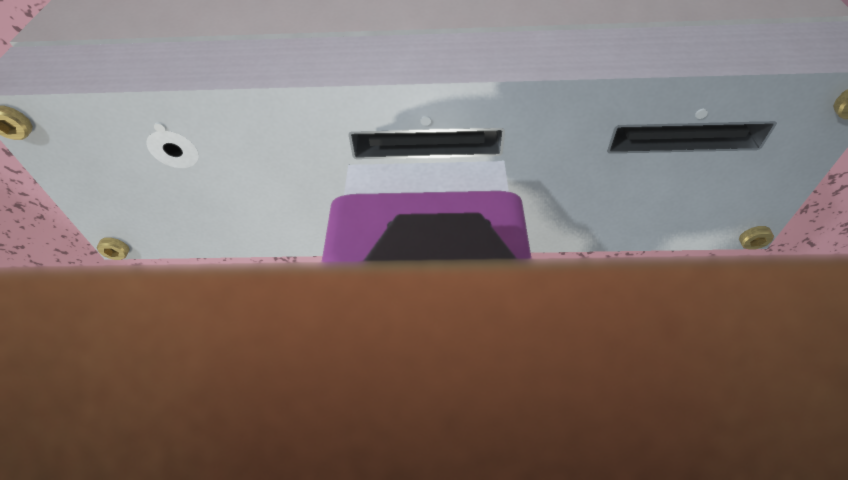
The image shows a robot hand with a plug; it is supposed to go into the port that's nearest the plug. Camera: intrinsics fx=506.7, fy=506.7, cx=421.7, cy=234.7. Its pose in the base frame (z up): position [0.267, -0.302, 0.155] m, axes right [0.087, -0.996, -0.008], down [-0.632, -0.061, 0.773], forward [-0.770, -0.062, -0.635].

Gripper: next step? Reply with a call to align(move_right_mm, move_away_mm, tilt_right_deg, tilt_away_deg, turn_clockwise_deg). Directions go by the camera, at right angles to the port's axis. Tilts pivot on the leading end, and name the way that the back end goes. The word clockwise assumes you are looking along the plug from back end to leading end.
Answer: align(0.1, 0.1, 0, 0, 0)
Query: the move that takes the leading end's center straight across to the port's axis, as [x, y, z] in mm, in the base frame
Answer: [-0.1, -0.1, 0.0]
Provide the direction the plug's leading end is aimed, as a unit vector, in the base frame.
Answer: [0.00, 0.00, -1.00]
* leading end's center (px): (426, 172)
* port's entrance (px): (426, 144)
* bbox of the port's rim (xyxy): [350, 129, 502, 157]
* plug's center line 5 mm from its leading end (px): (426, 191)
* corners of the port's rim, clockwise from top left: (350, 133), (502, 129), (499, 153), (355, 157)
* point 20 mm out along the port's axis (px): (426, 220)
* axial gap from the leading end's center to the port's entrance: 8 mm
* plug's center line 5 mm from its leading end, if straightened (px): (426, 191)
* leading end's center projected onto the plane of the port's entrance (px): (426, 143)
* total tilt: 0°
